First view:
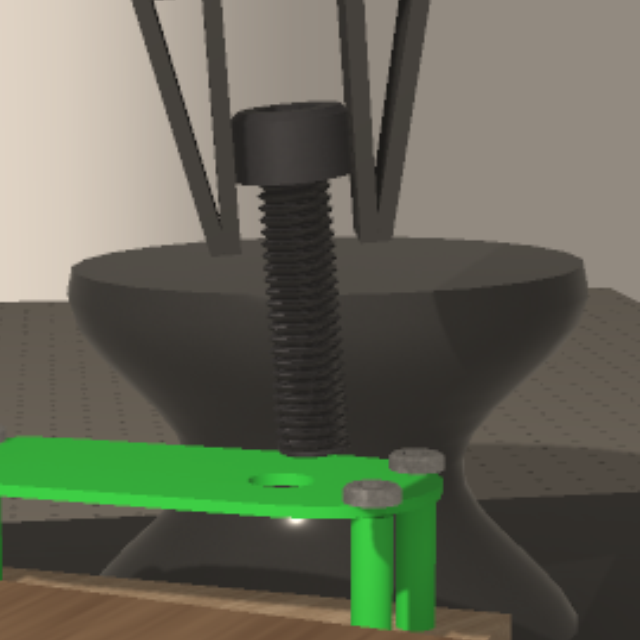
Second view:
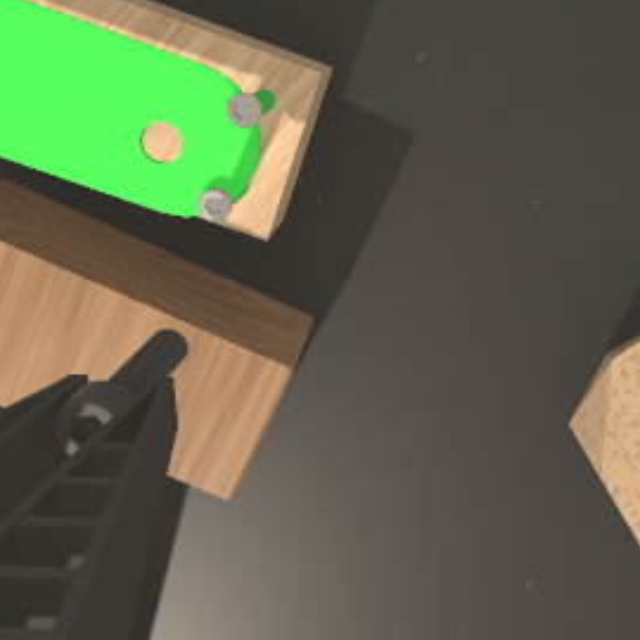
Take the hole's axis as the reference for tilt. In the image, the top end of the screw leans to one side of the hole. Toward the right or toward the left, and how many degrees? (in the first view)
Toward the left, 4°

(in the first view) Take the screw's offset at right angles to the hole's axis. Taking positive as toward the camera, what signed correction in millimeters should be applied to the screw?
-39.3 mm

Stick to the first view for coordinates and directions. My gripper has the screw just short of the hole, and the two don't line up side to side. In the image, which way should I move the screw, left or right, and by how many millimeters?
Left, 3.7 mm

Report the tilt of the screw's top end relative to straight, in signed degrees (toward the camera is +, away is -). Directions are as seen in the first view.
+2°

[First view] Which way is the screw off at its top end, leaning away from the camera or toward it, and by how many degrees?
Toward the camera, 2°
